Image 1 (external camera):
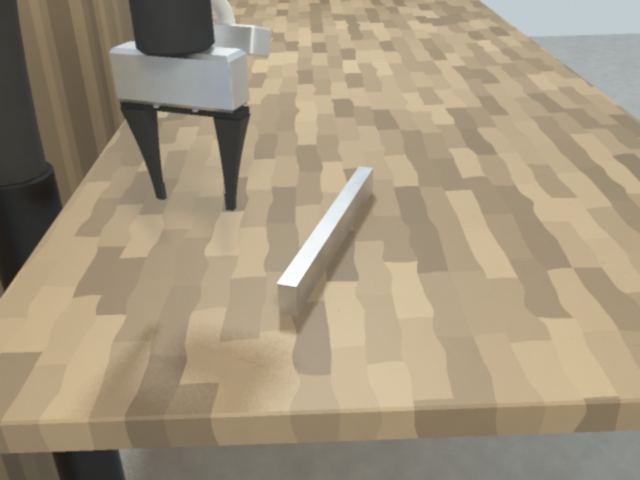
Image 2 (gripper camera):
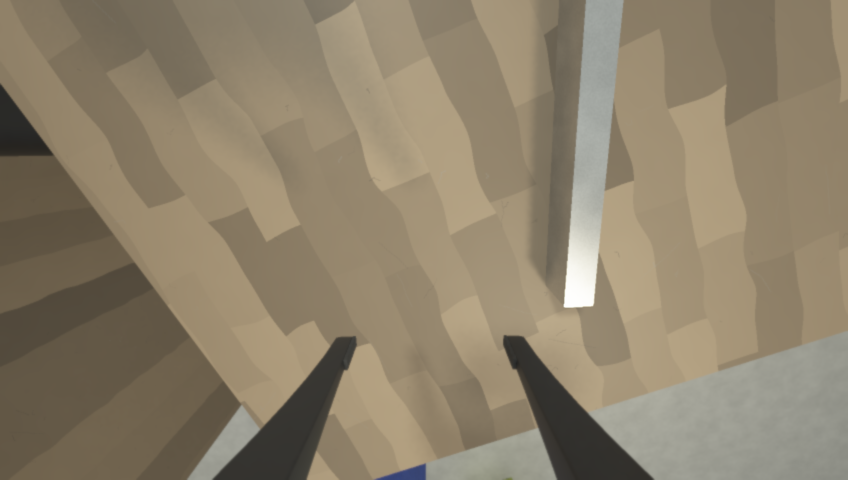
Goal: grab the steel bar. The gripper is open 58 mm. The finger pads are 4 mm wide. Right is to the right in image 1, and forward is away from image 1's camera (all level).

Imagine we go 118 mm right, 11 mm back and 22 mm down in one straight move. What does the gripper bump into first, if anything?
Nothing
